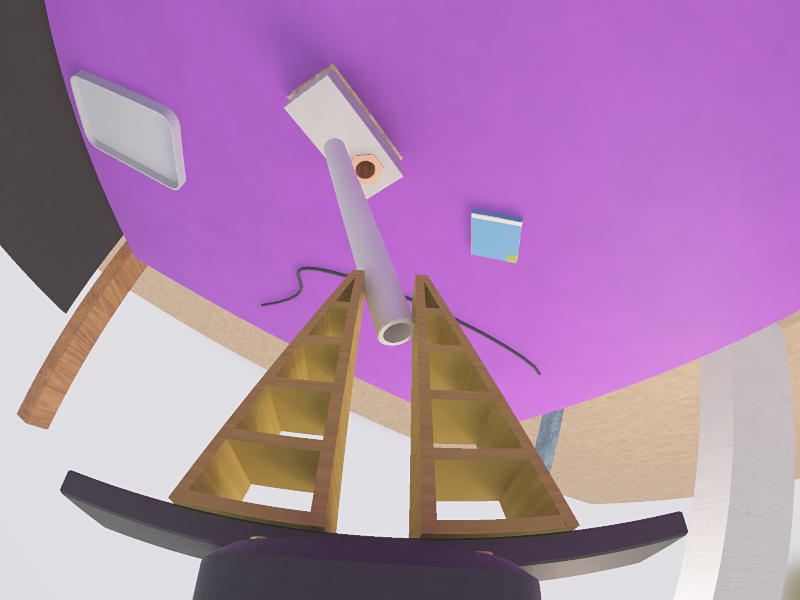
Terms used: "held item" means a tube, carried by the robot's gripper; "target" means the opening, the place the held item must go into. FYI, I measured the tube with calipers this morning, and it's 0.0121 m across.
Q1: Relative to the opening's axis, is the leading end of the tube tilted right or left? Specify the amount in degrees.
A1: left, 11°
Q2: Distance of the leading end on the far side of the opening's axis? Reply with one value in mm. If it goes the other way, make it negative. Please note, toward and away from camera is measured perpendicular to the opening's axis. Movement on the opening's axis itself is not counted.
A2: -27.0
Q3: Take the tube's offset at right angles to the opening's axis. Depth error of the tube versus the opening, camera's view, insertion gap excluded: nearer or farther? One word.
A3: nearer
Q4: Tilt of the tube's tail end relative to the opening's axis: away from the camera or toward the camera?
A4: away
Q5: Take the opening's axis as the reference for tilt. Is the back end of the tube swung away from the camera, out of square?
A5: Yes
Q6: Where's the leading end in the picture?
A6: (334, 148)
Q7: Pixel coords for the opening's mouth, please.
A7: (365, 170)
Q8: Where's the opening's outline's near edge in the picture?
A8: (366, 161)
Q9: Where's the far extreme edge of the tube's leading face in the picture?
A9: (333, 157)
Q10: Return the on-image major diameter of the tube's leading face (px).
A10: 22 px
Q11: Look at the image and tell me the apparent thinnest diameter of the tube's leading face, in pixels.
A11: 19 px
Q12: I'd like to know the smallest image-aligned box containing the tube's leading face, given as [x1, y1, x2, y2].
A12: [323, 138, 344, 157]
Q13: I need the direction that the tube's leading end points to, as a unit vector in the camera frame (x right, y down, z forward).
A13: [-0.26, -0.69, 0.67]
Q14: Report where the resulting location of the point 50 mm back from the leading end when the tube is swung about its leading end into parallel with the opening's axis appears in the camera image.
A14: (326, 183)
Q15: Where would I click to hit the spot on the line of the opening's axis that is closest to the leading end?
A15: (365, 192)
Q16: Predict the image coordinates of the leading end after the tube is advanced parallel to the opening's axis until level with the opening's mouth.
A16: (338, 130)
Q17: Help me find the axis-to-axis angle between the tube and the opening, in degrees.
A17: 12°
